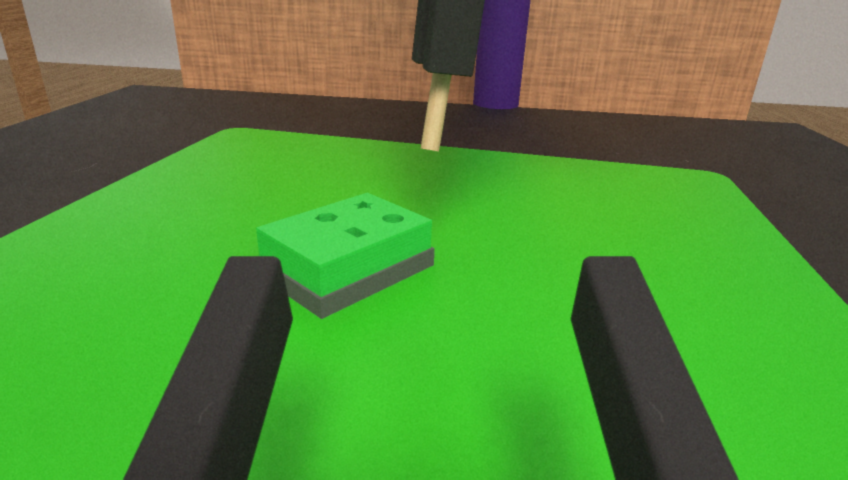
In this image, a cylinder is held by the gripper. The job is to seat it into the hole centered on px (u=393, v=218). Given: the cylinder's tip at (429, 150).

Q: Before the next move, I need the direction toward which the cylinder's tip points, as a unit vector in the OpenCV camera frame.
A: [-0.16, 0.98, 0.11]
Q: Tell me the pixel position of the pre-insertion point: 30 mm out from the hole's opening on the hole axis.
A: (393, 157)
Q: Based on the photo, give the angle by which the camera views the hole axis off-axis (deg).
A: 66°
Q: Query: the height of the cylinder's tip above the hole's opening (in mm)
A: 34.7 mm
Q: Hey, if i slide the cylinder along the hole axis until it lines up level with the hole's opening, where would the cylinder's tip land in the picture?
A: (426, 221)
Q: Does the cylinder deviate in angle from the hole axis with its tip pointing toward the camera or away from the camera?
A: Toward
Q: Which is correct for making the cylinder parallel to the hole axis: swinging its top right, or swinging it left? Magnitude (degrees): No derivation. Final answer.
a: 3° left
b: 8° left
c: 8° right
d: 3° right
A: b
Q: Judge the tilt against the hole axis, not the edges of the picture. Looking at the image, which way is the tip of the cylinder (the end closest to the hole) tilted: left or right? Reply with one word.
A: left
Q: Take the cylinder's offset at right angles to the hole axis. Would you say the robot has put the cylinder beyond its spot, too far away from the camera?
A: No
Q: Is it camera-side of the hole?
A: Yes.
